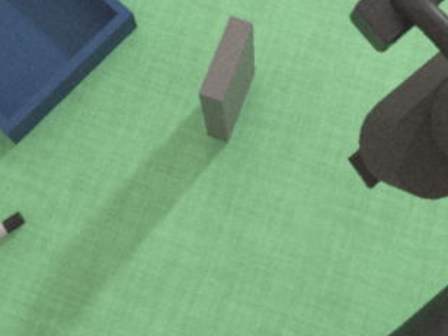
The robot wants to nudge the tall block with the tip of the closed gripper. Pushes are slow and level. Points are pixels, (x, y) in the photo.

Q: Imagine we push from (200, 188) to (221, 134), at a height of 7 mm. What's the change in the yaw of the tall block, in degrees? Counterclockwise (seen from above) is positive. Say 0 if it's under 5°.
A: 0
